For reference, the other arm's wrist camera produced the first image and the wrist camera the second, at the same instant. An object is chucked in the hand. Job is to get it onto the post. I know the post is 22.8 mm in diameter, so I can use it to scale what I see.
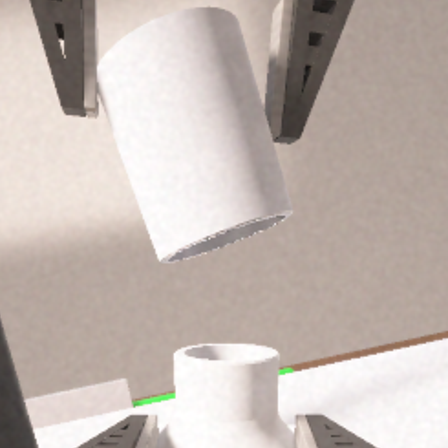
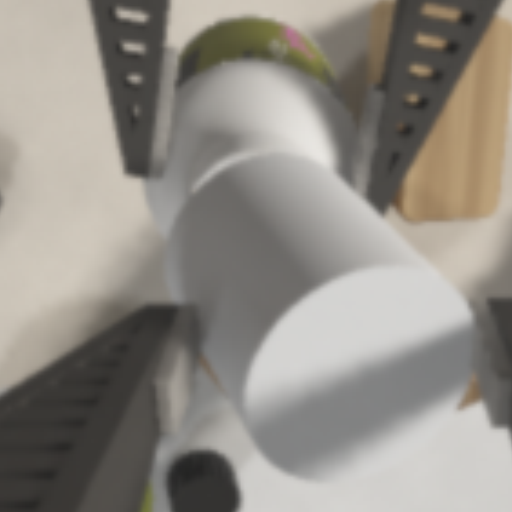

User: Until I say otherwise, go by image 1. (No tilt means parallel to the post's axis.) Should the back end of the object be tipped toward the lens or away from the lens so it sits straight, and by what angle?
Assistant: Toward the lens, 4.2°

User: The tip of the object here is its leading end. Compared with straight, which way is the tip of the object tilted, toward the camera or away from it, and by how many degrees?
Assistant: Toward the camera, 4.2°

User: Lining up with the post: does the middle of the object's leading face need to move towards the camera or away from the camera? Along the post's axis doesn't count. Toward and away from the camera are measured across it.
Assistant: Away

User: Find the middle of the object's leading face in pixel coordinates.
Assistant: (226, 239)

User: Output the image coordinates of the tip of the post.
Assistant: (226, 351)

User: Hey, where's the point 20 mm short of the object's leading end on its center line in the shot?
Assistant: (189, 128)

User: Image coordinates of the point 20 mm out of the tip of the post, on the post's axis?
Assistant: (226, 253)

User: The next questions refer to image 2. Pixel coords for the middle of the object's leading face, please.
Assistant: (266, 251)

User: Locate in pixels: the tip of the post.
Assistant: (258, 225)

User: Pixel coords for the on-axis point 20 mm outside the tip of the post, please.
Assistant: (260, 272)

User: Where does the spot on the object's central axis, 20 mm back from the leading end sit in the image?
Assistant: (324, 327)

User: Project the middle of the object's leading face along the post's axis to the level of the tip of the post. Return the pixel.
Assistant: (263, 200)

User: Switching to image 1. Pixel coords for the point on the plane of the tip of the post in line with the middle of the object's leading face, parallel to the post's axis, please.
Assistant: (226, 355)

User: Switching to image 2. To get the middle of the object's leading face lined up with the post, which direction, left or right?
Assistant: Left
